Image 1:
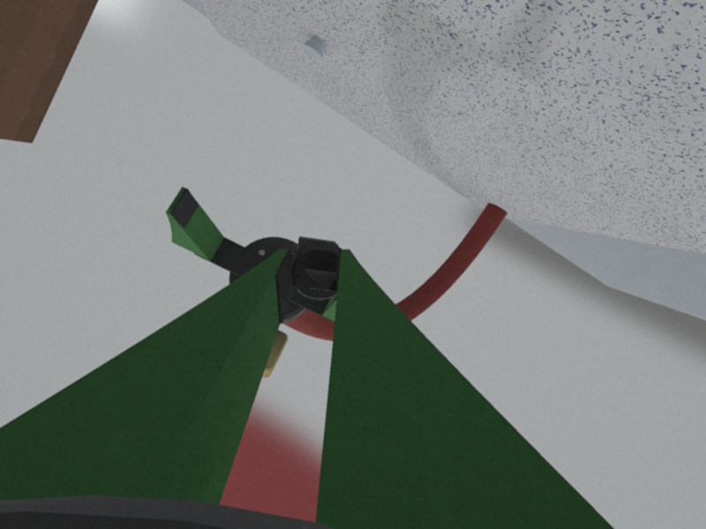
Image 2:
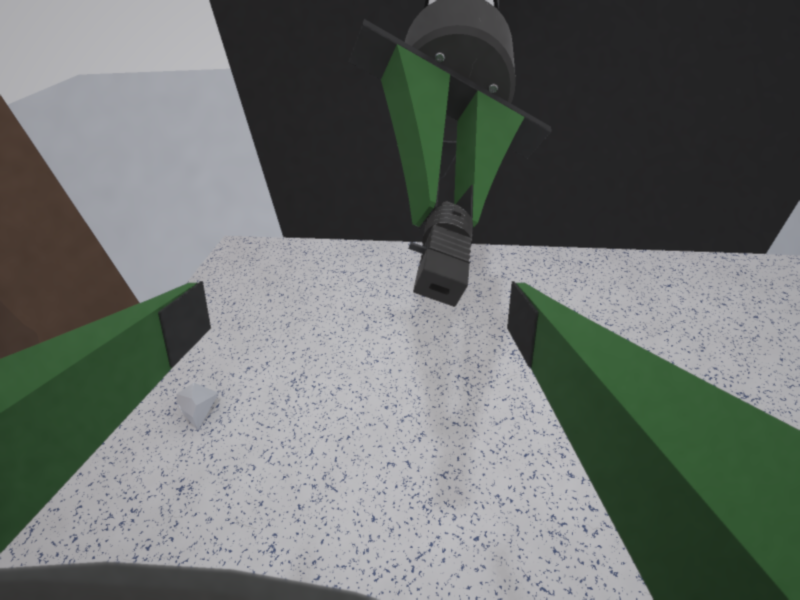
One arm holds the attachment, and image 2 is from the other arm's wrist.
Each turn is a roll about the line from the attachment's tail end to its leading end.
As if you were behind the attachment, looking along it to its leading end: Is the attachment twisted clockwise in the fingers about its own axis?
yes
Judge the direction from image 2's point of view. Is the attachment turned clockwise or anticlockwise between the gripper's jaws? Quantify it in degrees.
anticlockwise, 9.3°
